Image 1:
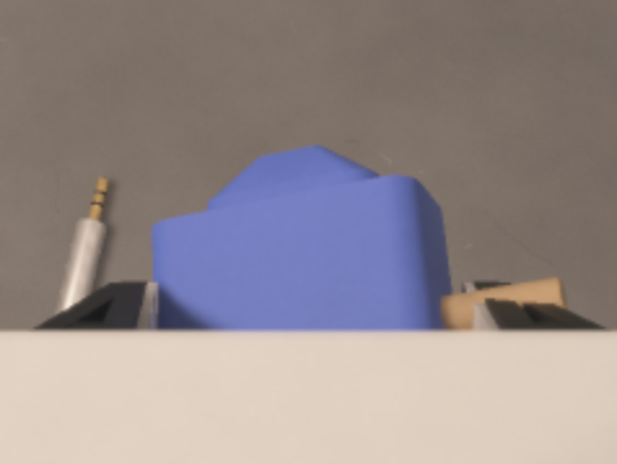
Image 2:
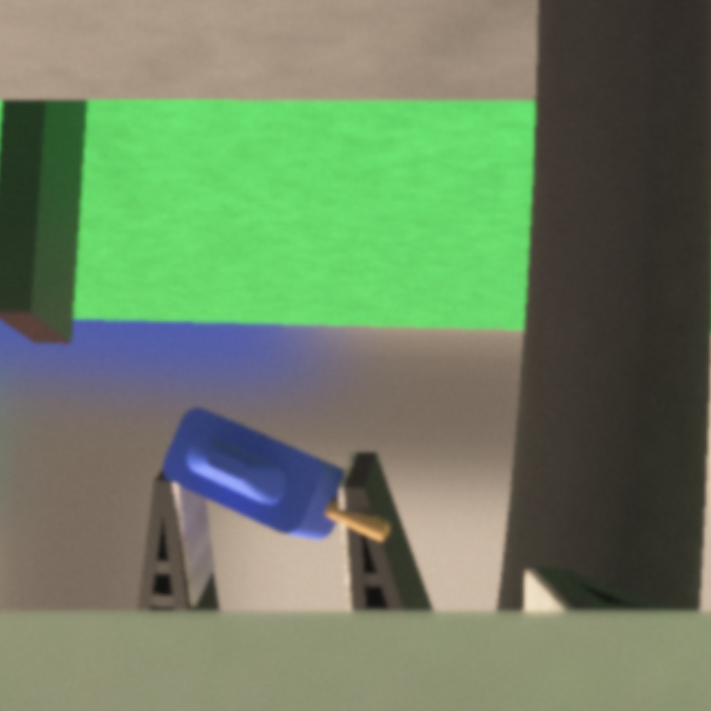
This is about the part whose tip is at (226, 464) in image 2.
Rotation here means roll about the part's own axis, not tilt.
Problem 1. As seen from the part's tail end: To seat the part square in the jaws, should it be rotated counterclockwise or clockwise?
clockwise

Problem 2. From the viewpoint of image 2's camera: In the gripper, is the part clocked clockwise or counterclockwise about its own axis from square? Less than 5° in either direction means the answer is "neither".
clockwise

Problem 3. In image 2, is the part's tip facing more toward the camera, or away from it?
toward

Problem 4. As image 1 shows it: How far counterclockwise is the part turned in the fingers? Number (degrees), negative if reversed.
21.6
